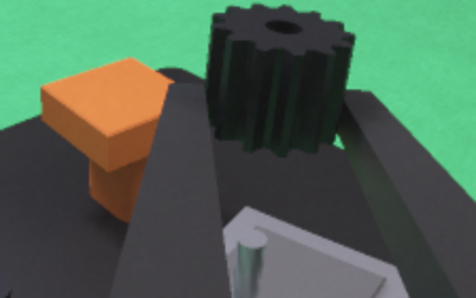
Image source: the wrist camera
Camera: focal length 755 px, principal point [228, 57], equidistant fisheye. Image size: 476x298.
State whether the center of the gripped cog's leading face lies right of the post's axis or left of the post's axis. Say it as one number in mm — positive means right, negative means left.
0.6

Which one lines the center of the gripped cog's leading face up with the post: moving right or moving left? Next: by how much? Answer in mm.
Left, 0.6 mm

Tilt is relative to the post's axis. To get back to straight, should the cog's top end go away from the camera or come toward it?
Toward

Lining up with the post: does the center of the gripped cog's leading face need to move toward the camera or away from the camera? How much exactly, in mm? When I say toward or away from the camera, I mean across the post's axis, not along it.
Away, 4.0 mm

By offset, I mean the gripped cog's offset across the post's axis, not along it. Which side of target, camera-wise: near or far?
Near.
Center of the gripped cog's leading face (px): [269, 122]
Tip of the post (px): [252, 238]
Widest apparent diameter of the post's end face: 30 px
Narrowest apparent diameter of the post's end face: 19 px
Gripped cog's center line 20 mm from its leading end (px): [282, 34]
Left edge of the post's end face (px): [237, 236]
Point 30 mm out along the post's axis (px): [265, 133]
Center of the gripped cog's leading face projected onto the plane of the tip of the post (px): [253, 249]
